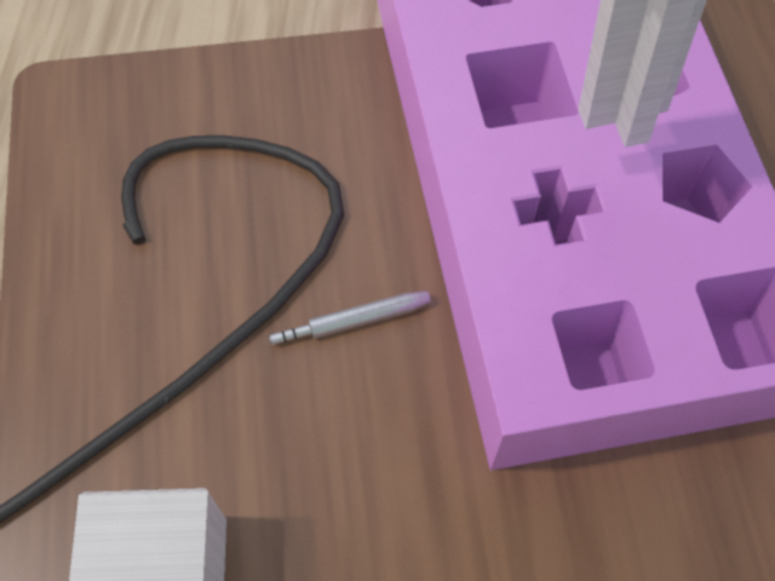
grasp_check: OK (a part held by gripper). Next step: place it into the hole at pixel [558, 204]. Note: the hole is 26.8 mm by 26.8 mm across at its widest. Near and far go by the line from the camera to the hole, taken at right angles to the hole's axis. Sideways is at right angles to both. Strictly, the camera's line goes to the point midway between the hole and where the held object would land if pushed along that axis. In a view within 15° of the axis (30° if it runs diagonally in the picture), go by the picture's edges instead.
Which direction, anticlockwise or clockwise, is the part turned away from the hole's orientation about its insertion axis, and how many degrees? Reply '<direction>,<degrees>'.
anticlockwise,2
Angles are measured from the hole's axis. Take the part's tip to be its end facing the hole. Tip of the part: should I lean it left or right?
Left.
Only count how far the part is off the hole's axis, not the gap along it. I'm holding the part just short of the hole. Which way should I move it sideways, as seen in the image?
Left.
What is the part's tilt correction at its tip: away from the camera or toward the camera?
The tip needs 2° toward the camera.
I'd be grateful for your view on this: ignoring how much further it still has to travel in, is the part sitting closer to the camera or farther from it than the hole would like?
farther
